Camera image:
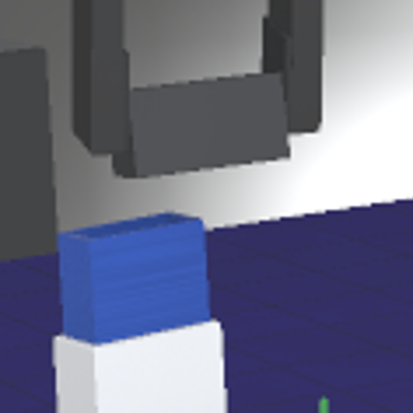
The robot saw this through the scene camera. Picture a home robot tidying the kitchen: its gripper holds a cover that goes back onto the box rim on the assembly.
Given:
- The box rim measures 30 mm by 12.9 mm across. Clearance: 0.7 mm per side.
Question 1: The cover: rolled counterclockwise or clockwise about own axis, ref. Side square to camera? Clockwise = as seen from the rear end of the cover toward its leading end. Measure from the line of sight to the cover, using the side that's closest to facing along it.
Counterclockwise
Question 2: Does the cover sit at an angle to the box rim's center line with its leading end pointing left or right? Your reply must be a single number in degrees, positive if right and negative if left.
3
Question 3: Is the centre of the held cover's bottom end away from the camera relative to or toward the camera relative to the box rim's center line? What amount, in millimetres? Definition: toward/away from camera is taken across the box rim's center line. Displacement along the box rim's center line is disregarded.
Can't tell exactly from this view: somewhere between 12 mm toward and 5 mm away. I'd look again from closer, or from another side.
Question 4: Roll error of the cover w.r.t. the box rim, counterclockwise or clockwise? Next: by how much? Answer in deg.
Clockwise, 16 degrees
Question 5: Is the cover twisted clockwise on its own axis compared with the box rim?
Yes
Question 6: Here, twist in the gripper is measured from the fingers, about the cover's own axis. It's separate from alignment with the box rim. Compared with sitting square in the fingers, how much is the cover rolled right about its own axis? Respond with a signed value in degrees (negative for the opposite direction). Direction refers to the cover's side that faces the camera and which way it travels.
0
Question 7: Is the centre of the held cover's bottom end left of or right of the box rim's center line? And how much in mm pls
Right, 16 mm
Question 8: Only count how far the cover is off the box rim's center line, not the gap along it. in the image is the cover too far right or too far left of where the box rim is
too far right
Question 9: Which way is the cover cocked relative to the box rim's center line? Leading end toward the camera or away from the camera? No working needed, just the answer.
Toward
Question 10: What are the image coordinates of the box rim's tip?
(130, 225)
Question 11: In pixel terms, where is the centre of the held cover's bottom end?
(201, 167)
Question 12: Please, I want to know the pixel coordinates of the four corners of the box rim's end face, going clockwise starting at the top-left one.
(57, 232), (170, 211), (203, 218), (89, 240)
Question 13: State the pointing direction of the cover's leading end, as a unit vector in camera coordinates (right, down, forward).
[0.12, 0.99, -0.06]
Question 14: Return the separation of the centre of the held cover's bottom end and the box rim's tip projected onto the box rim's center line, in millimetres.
12 mm
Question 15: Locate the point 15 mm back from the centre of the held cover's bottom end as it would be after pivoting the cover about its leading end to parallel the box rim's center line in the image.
(197, 99)
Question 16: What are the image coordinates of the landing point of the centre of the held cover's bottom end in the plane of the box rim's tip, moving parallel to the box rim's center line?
(205, 223)
